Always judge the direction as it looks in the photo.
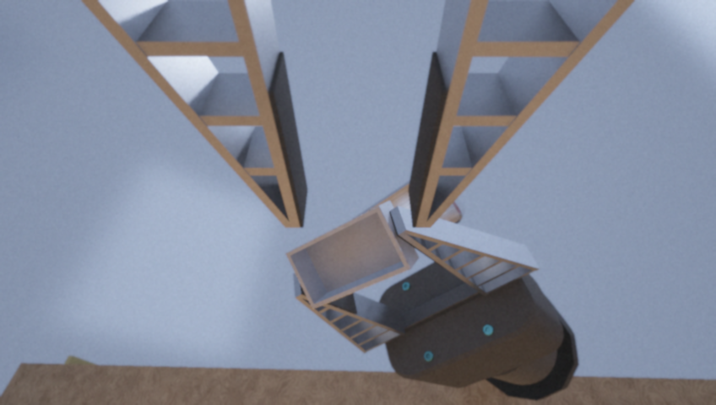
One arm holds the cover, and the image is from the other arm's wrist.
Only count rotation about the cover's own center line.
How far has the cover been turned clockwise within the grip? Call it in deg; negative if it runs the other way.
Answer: 6
